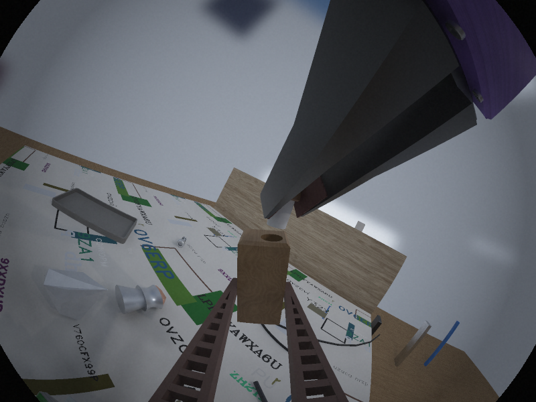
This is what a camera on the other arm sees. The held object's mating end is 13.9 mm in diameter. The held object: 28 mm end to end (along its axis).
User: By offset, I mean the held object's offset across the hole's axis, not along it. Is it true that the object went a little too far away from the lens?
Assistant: No
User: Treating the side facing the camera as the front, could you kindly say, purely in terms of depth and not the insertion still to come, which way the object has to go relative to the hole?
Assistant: Toward the back
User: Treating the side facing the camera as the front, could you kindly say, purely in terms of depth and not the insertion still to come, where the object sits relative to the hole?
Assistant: In front of it
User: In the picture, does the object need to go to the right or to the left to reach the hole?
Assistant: It needs to go to the left.
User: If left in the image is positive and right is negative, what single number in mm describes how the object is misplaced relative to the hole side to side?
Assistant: -2.1 mm
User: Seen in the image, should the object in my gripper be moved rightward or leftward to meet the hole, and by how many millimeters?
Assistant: Leftward, 2.1 mm
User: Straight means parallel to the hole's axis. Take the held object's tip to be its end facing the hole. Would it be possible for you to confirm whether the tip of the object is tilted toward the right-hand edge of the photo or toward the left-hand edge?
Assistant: It is tilted toward the left-hand edge.
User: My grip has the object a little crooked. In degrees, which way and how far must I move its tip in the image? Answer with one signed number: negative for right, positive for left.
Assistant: -10°
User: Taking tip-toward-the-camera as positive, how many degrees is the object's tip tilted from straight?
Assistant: 6 degrees
